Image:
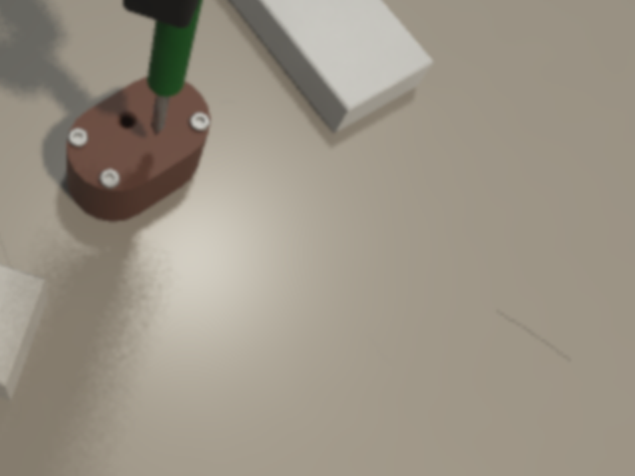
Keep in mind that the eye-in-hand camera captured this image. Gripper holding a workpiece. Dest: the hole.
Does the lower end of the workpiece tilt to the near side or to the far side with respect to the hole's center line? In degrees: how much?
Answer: 0 degrees

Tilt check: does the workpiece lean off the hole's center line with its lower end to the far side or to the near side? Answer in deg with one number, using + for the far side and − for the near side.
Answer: 0

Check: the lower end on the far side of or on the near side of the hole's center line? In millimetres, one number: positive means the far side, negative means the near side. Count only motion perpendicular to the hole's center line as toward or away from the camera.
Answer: -6

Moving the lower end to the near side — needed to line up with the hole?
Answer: No
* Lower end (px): x=155, y=134
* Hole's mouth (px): x=127, y=120
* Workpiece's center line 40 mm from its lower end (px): x=173, y=37
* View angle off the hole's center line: 29 degrees
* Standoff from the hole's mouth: 6 mm
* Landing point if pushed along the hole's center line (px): x=153, y=145
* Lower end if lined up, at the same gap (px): x=128, y=108
